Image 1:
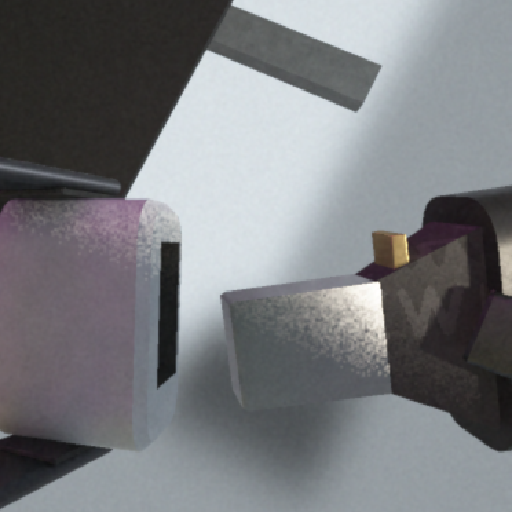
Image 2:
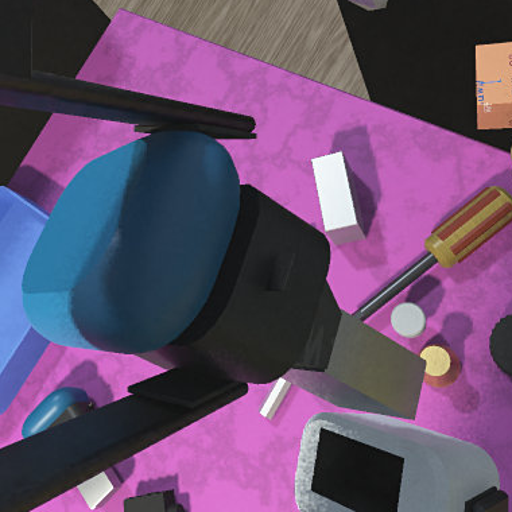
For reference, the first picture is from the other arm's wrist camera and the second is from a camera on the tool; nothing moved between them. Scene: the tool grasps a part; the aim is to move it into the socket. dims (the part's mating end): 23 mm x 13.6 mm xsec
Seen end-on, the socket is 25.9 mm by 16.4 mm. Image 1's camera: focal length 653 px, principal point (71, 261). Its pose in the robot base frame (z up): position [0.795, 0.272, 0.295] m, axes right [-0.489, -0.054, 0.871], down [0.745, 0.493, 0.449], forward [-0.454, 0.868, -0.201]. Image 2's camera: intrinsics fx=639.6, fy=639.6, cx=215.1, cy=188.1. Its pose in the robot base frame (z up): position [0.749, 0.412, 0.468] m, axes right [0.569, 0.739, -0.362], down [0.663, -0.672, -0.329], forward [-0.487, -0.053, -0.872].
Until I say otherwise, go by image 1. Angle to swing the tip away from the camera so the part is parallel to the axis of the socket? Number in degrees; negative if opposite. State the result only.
14

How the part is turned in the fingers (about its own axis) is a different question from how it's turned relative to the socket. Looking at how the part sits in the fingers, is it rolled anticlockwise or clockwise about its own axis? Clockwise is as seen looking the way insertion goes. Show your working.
Across its tip, its midline runs from (224, 300) to (237, 398)
Square in the fingers, that would run from (223, 299) to (239, 400)
So it's rolled about 11° anticlockwise
=> anticlockwise

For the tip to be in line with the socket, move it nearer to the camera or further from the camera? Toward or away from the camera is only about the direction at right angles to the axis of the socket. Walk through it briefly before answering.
Image 1: tip at (231, 349), socket at (168, 311)
Image 2: tip at (383, 386), socket at (355, 475)
Let g be the gap along the axis, d the offset away from image 1's camera, and s the offset downward in image 1
s ≈ 6.7 mm
In image 1 it looks 13.6 mm out along the axis: 0.98 g + 0.21 d - 0.01 s = 13.6
In image 2 it looks -18.8 mm across the axis (down is positive): -0.88 d + 0.48 s = -18.8
Solving: g = 8.6 mm, d = 25.0 mm
=> nearer

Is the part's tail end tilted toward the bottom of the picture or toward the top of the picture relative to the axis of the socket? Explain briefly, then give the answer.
Tip at (231, 349)
30 mm back along its center line: (374, 330)
If it were straight, that would be at (384, 361)
The difference has a component of 30.0 px toward the top of the picture
At about 4.9 px/mm, that's 30.0 / 4.9 = 6.1 mm
Its tail end leans asin(6.1 / 30) = 12° that way, so its tip points toward the bottom of the picture
=> up

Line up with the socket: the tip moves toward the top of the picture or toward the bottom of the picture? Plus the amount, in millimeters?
up, 6.7 mm

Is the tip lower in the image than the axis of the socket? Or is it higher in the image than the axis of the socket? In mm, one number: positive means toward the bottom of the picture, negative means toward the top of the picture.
6.7

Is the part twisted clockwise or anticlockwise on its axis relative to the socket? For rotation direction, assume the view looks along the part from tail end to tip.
anticlockwise

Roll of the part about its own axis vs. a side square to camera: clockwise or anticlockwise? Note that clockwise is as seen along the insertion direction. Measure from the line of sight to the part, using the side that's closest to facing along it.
anticlockwise
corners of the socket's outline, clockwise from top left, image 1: (160, 241), (179, 242), (175, 372), (156, 389)
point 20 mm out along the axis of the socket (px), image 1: (281, 318)
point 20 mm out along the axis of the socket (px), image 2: (304, 478)
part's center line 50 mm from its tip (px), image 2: (225, 299)
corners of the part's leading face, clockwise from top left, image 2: (355, 357), (426, 363), (414, 420), (343, 407)
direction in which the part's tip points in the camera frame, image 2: [0.76, 0.49, 0.43]
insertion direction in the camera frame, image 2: [0.73, 0.25, 0.63]
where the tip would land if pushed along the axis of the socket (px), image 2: (402, 388)
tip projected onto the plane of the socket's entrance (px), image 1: (191, 346)

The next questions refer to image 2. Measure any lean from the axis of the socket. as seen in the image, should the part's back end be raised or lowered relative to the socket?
it should be lowered.
